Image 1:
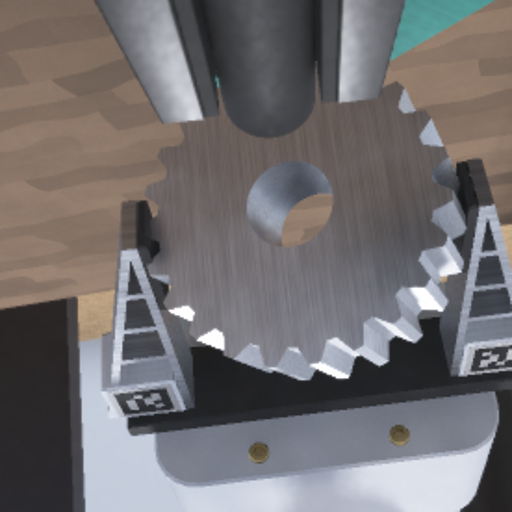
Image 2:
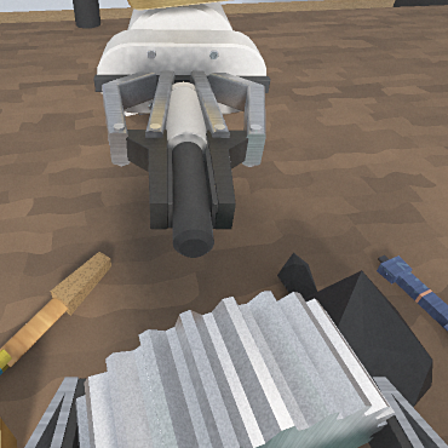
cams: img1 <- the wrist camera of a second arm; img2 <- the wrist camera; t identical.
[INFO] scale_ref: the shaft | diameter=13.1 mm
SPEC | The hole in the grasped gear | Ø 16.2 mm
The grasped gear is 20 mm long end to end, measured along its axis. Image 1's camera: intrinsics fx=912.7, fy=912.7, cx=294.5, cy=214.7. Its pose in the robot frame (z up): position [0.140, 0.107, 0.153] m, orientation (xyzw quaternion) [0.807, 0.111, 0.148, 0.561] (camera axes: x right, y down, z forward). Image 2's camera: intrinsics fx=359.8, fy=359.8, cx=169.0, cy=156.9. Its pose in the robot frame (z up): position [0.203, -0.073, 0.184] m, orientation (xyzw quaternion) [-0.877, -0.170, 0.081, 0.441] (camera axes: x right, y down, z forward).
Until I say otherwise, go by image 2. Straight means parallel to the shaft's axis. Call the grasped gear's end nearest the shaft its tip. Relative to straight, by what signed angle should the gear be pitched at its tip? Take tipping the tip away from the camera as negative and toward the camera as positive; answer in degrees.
-1.9°
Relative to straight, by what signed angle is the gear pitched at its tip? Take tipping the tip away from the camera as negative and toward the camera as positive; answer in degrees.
+1.9°
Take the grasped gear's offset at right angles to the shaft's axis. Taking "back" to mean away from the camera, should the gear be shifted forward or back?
back
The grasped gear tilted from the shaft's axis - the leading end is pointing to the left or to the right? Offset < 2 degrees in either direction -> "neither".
left
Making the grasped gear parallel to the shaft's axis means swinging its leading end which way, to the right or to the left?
right
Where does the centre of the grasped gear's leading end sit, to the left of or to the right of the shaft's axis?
right
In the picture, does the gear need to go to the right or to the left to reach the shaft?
It needs to go to the left.
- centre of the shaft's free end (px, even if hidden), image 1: [270, 101]
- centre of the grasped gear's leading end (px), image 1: [289, 203]
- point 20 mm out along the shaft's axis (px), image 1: [276, 156]
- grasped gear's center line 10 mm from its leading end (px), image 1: [305, 218]
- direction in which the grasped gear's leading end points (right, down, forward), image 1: [-0.30, -0.28, -0.91]
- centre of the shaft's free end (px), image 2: [193, 248]
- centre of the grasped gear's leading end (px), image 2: [209, 373]
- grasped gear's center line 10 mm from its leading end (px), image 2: [227, 424]
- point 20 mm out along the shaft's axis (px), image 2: [198, 308]
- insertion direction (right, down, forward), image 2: [0.00, -0.60, 0.80]
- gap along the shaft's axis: 36.8 mm
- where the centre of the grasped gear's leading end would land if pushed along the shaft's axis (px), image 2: [198, 243]
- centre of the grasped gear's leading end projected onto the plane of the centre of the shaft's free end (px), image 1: [280, 115]
